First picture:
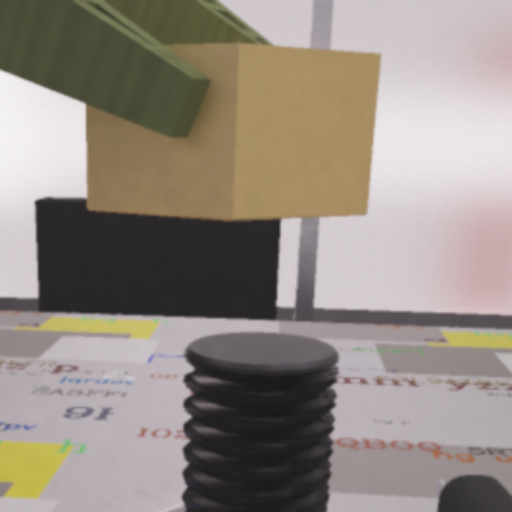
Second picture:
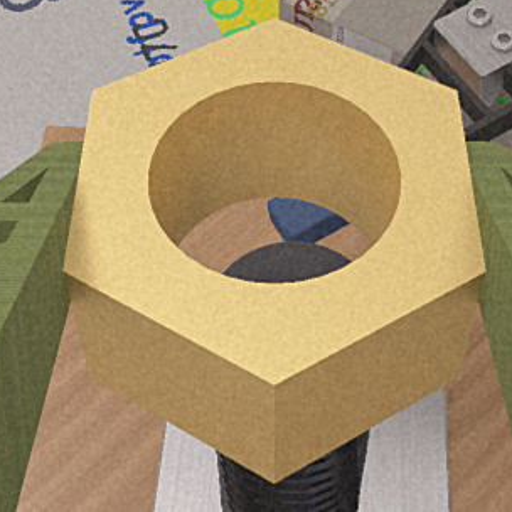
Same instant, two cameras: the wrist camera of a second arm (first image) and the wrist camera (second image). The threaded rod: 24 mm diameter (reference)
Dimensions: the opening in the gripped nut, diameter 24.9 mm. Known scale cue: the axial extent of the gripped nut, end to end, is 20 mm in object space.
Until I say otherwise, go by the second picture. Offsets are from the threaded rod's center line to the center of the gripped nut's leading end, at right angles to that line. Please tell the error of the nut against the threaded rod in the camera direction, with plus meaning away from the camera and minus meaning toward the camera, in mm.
-8.4 mm
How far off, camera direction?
8.4 mm too close to the camera.
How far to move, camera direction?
8.4 mm away from the camera.
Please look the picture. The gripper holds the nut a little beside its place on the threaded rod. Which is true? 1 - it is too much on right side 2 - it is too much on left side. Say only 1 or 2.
2
